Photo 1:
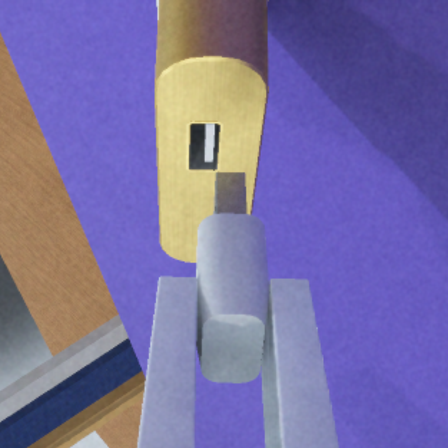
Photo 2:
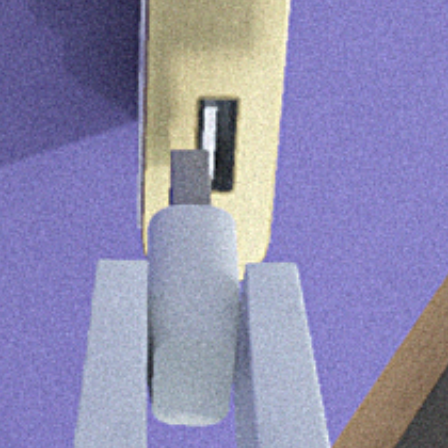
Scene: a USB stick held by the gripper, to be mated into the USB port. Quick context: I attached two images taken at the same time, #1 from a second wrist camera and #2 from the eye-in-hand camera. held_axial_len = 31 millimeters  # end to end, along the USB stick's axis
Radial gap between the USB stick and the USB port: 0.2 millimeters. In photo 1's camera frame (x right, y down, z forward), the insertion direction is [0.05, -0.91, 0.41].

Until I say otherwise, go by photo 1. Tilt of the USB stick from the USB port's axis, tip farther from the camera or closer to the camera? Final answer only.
farther
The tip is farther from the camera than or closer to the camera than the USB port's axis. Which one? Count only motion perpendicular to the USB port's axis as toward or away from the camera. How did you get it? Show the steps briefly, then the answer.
Photo 1: tip at [228, 202], USB port at [204, 147]
Photo 2: tip at [187, 188], USB port at [216, 145]
Let g be the gap along the axis, d the offset away from photo 1's camera, and s the offset to the right in photo 1
s ≈ 4.0 mm
In photo 1 it looks 8.3 mm out along the axis: 0.8 g + 0.6 d - 0.01 s = 8.3
In photo 2 it looks 4.3 mm out along the axis: 0.34 g - 0.93 d - 0.16 s = 4.3
Solving: g = 11.3 mm, d = -1.2 mm
Answer: closer
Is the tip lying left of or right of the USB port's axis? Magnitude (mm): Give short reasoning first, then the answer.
Tip at [228, 202], USB port at [204, 147]
Gap along the axis ≈ 11.4 mm
Pushed straight in, it lands at [228, 143]
Its miss has a component of 24.6 px right
Scale that way ≈ 6.18 px/mm
Offset = 24.6 / 6.18 = 4.0 mm
Answer: 4.0 mm right
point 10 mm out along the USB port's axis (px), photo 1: [203, 199]
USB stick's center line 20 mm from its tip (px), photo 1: [230, 292]
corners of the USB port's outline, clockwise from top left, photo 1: [189, 123], [220, 123], [217, 170], [188, 169]
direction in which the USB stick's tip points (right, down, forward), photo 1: [0.05, -0.74, 0.67]
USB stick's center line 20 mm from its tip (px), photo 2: [190, 306]
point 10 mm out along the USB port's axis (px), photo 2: [220, 174]
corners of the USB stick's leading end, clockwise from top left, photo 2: [170, 147], [209, 148], [203, 226], [167, 225]
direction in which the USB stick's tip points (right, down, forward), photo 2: [0.05, -0.74, 0.67]
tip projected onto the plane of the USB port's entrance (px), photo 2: [184, 155]
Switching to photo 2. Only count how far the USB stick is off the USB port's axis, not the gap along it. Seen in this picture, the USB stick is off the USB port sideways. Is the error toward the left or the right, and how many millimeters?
Toward the left, 4.1 mm
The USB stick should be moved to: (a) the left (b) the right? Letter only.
b
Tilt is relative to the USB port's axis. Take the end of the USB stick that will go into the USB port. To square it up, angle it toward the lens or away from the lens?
Away from the lens
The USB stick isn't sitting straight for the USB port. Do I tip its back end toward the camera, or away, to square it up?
Toward
